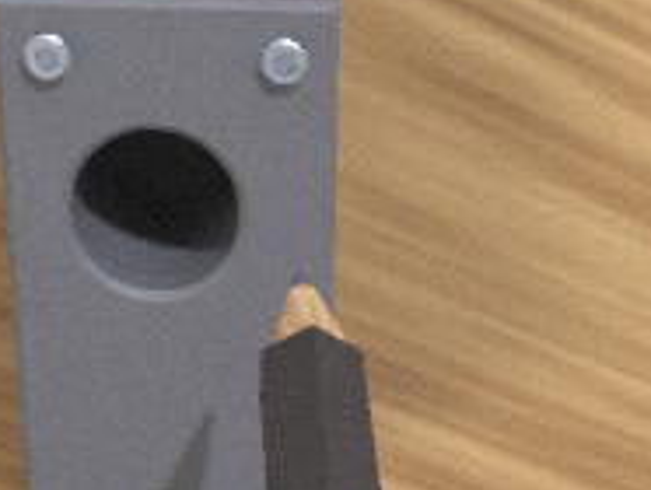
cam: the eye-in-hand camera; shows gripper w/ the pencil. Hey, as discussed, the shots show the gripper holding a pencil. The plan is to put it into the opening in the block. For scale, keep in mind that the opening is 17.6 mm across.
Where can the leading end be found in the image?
(300, 276)
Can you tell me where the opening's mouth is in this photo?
(155, 215)
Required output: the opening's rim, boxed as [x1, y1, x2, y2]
[70, 133, 239, 294]
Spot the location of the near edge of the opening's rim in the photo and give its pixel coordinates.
(156, 132)
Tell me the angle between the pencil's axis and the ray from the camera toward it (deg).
30°
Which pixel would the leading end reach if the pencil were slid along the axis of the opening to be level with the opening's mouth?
(299, 198)
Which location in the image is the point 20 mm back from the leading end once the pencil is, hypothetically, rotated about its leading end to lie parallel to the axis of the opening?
(301, 371)
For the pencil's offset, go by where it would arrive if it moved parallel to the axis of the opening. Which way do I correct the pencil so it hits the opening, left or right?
left
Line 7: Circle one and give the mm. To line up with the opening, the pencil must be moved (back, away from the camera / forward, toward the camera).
Back, away from the camera, 2.9 mm
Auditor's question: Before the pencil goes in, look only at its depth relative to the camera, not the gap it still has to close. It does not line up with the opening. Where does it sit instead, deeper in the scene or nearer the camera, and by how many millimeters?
Nearer the camera, 2.9 mm
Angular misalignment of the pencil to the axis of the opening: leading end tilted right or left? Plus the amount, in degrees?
Left, 3°
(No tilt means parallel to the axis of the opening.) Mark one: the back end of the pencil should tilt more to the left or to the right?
left
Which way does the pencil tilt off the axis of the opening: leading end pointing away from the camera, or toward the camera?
Toward
